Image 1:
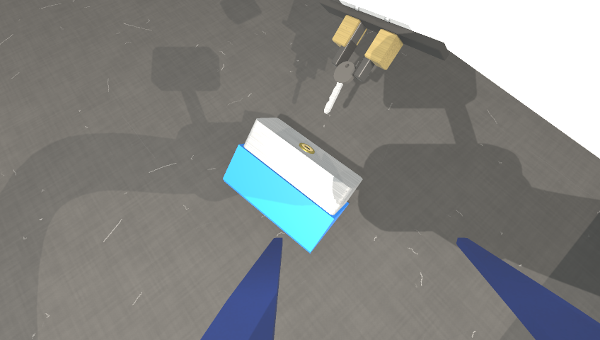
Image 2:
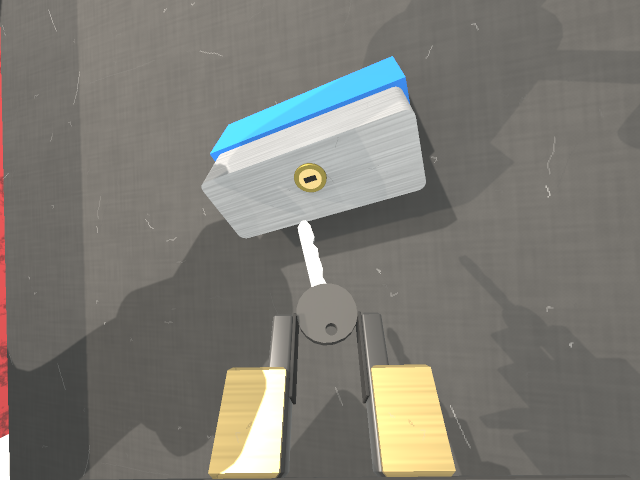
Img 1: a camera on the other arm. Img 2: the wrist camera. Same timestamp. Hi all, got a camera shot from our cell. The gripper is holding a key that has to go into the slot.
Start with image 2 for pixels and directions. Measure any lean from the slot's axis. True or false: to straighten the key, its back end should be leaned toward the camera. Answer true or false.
true
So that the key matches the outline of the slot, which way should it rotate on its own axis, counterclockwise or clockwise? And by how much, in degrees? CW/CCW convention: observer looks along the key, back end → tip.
counterclockwise, 20°
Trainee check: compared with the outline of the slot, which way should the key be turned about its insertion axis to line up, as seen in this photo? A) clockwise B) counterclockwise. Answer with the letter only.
B
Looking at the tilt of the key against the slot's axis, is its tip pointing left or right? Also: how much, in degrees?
left, 17°
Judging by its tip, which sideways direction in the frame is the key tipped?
Left
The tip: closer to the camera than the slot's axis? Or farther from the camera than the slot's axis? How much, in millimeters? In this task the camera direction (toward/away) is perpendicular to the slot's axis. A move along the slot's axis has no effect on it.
closer, 3.0 mm
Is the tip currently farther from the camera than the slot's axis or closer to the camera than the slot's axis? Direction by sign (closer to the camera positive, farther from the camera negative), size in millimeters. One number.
3.0
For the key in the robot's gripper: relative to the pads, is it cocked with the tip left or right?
left
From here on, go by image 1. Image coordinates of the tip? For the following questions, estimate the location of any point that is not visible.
[325, 113]
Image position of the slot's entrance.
[307, 147]
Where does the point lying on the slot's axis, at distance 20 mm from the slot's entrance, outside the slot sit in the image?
[317, 130]
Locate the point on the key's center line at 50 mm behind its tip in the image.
[349, 62]
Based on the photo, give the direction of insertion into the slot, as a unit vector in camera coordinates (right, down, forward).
[-0.47, 0.79, 0.39]
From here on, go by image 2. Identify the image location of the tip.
[303, 222]
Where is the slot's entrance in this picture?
[310, 179]
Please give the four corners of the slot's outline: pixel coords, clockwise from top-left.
[303, 178], [315, 174], [317, 179], [305, 183]
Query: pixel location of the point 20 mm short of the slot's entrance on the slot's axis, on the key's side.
[307, 202]
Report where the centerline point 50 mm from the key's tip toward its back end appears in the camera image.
[334, 342]
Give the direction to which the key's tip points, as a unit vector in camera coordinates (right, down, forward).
[-0.23, -0.82, 0.53]
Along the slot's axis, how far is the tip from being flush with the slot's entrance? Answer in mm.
38.0 mm
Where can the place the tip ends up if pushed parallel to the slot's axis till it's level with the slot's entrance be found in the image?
[309, 173]
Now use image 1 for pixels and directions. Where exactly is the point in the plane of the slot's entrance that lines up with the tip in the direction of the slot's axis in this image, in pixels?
[305, 147]
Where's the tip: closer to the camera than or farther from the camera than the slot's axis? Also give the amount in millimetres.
closer, 2.8 mm
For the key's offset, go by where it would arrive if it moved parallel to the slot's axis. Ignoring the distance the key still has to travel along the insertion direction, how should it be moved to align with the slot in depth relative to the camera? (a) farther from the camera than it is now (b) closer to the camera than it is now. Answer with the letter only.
a
